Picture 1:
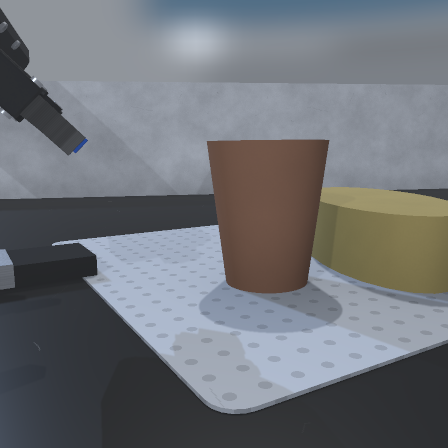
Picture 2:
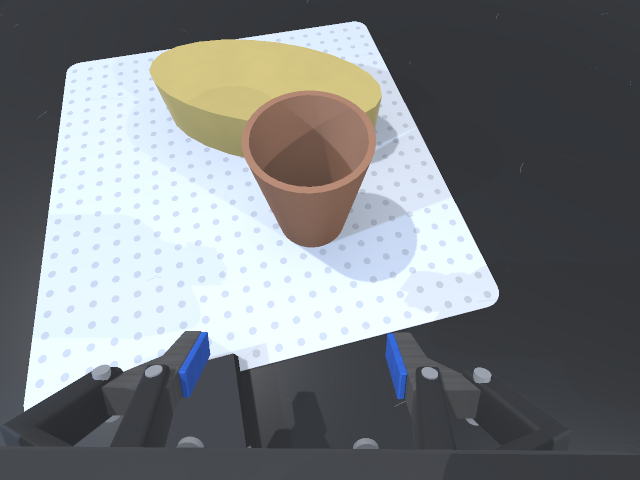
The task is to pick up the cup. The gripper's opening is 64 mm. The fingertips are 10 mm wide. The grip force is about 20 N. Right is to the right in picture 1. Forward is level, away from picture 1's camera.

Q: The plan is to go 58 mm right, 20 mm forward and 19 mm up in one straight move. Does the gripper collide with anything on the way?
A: No
